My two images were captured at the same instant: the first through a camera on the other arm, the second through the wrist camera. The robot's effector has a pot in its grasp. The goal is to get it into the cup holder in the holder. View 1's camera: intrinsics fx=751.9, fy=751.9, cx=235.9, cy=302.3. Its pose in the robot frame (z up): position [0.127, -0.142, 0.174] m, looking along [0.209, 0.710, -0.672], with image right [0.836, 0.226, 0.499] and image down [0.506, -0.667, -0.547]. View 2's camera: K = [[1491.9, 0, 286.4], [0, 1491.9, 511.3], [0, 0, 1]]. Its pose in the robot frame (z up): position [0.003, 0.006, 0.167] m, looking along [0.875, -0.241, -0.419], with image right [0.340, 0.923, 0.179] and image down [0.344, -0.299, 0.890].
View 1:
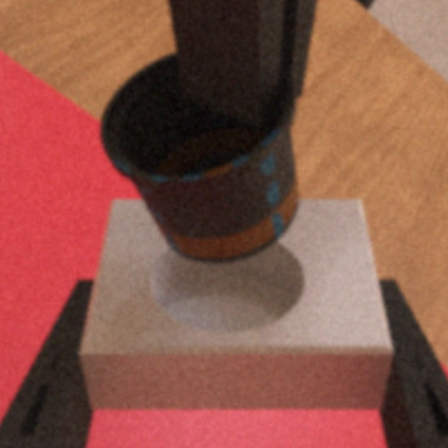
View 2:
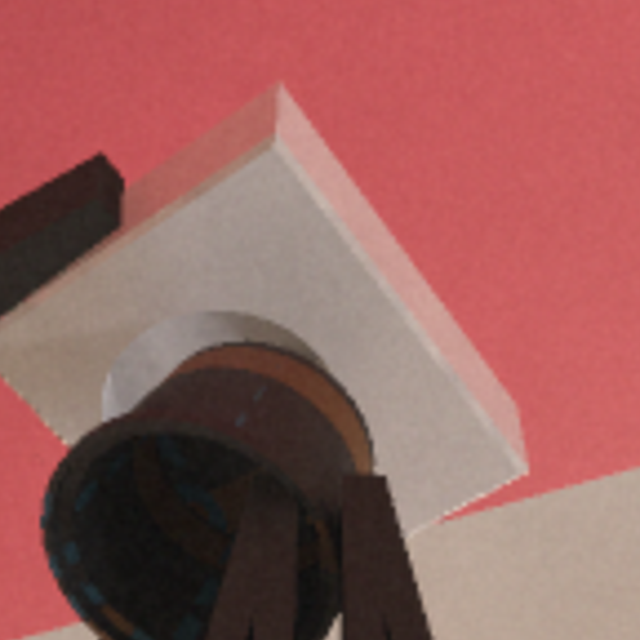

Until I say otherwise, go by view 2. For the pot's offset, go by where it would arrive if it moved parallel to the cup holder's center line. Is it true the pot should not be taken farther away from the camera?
No
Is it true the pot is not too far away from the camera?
Yes
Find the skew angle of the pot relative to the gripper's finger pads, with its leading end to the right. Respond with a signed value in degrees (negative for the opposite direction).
16
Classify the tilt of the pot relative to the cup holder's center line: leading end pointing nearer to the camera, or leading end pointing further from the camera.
further
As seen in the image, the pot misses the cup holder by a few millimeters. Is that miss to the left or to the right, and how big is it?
To the right, 5 mm
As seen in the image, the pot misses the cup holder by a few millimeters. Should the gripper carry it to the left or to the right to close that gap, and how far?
To the left, 5 mm
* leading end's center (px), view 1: [228, 206]
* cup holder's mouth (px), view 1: [227, 277]
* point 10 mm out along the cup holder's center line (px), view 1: [226, 235]
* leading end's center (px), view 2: [261, 448]
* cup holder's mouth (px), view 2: [221, 417]
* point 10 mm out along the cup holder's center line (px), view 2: [216, 464]
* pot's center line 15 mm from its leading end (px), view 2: [215, 517]
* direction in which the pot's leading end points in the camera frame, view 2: [0.30, -0.51, 0.80]
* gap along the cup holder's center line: 12 mm
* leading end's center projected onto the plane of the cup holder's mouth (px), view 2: [264, 392]
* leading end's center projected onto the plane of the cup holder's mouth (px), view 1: [228, 256]
